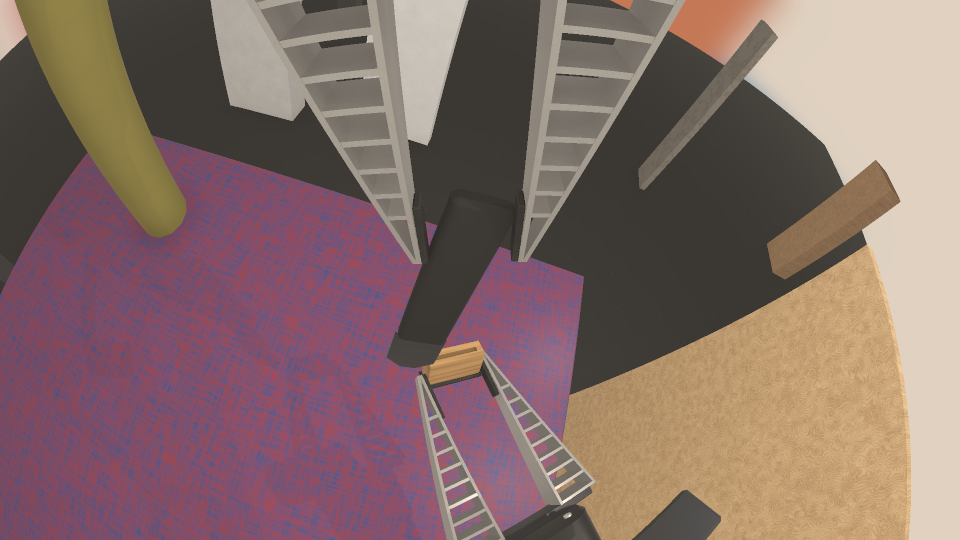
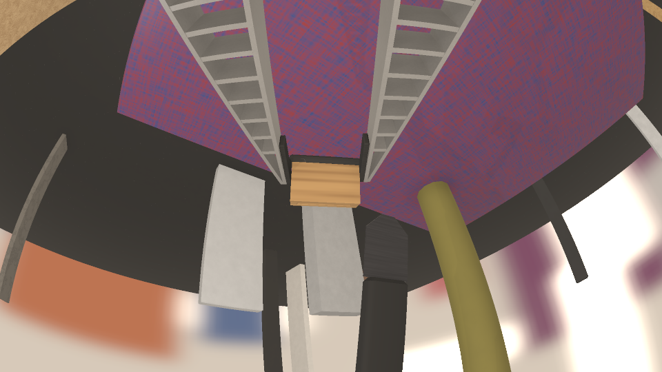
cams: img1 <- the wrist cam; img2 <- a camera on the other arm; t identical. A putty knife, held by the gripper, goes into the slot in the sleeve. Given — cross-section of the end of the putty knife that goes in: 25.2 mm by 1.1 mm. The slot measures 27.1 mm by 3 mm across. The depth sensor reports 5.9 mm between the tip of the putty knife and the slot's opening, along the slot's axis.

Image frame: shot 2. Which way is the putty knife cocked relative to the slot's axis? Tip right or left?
right
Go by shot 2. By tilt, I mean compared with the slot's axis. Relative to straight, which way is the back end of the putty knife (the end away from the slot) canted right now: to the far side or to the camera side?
Camera side
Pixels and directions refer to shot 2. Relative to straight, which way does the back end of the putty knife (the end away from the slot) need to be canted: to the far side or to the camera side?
Far side
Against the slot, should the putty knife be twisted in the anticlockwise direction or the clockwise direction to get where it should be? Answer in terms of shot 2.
anticlockwise
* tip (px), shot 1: (407, 366)
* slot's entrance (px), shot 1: (455, 353)
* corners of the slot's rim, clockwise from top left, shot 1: (432, 356), (475, 346), (477, 350), (434, 360)
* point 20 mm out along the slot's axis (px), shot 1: (460, 331)
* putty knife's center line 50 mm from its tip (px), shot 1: (430, 316)
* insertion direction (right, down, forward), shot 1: [-0.20, 0.74, 0.64]
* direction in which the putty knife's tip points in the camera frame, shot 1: [-0.36, 0.63, 0.69]
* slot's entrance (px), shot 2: (324, 204)
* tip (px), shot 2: (388, 215)
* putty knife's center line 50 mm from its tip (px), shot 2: (383, 317)
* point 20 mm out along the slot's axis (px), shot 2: (323, 244)
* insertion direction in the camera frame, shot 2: [0.01, -0.96, 0.28]
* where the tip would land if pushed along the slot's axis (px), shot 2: (387, 204)
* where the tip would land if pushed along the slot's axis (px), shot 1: (406, 372)
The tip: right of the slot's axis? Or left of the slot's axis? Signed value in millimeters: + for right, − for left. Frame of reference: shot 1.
-25
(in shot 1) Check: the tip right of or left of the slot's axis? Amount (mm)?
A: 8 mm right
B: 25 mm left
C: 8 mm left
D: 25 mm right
B
